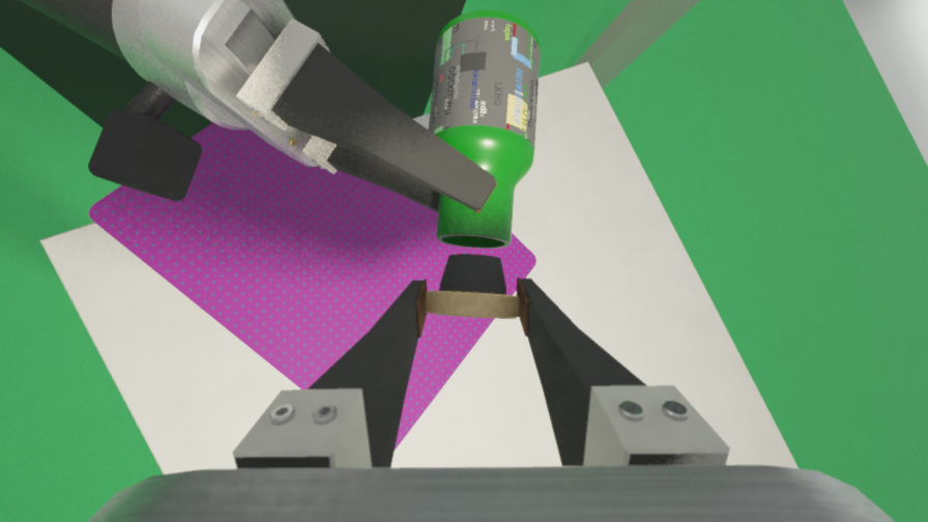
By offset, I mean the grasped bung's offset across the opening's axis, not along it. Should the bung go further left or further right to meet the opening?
left
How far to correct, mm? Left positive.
1.4 mm
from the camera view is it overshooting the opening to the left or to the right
to the right
